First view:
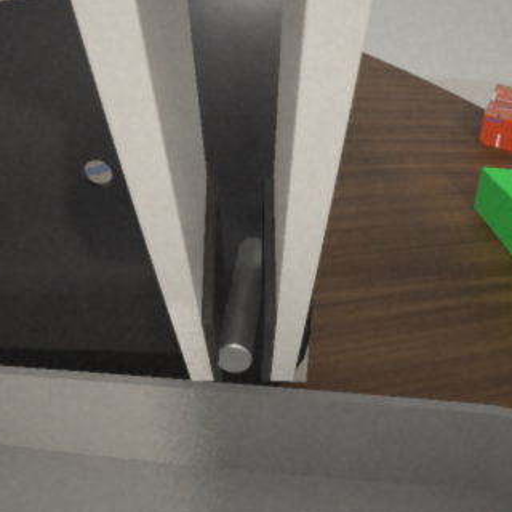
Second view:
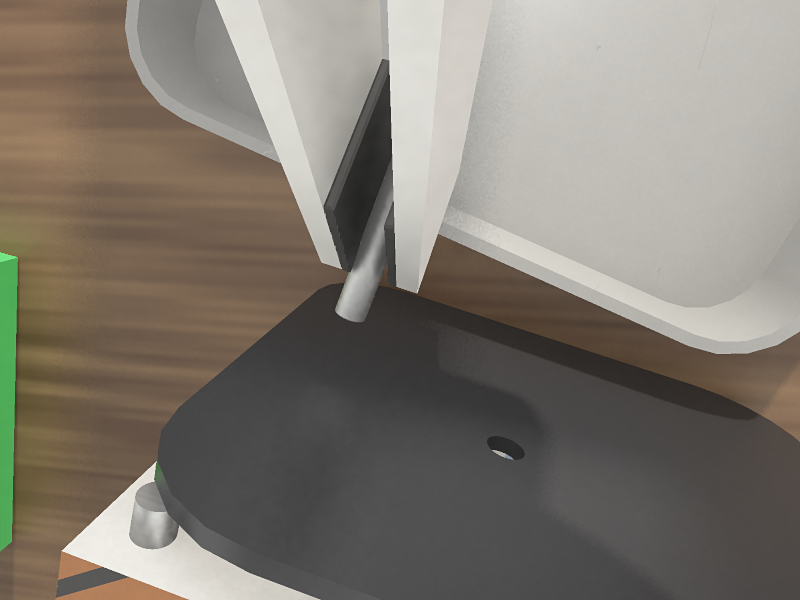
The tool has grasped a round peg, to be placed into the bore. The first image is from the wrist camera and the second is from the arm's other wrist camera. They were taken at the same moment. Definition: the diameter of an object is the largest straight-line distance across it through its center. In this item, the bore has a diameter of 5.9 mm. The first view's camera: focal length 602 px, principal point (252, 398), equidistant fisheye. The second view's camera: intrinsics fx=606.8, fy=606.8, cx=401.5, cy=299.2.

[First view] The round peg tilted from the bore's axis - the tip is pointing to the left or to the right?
Right
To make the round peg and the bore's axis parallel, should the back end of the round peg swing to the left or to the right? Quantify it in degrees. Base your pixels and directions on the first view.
5° right
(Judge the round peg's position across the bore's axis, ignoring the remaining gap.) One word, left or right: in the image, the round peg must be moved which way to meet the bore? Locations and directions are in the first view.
left
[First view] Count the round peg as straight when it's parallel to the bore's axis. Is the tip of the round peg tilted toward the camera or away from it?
toward
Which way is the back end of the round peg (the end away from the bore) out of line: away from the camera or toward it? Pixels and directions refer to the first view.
Away from the camera
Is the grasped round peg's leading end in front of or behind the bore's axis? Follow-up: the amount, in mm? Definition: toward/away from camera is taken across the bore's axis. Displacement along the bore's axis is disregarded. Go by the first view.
4.2 mm behind
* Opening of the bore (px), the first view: (96, 174)
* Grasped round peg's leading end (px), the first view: (253, 249)
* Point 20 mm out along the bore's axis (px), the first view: (70, 219)
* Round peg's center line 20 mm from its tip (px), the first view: (242, 309)
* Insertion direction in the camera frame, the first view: [0.00, -0.68, 0.73]
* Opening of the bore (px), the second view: (505, 447)
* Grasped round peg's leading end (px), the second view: (349, 315)
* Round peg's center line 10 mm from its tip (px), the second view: (369, 262)
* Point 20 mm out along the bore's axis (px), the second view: (552, 327)
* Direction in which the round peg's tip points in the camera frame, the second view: [-0.36, 0.88, 0.30]
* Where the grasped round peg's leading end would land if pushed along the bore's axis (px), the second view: (340, 351)
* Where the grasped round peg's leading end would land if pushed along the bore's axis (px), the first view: (253, 232)
